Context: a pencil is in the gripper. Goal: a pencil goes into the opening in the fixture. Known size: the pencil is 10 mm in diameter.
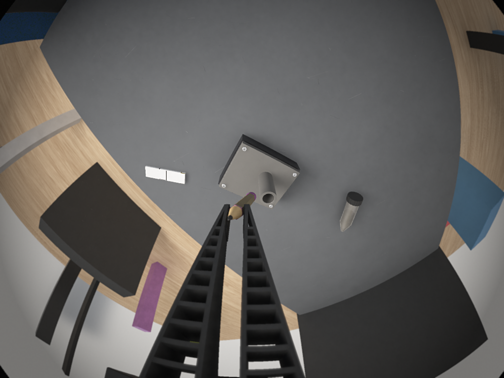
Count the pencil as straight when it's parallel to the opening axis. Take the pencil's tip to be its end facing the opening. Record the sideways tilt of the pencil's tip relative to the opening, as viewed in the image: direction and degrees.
Right, 6°
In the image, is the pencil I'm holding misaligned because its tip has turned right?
Yes
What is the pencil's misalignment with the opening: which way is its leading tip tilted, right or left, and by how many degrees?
Right, 6 degrees
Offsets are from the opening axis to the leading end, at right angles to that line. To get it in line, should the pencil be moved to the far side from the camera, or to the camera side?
To the far side from the camera, 16.6 mm.
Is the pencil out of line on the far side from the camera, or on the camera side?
On the camera side, 16.6 mm.
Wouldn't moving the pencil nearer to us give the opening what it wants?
No
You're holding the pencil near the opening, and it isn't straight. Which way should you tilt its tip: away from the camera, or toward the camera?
toward
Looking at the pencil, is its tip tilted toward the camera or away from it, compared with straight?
away
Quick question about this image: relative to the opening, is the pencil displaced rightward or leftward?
It's displaced leftward.
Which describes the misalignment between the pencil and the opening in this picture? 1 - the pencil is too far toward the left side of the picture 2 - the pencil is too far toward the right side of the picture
1
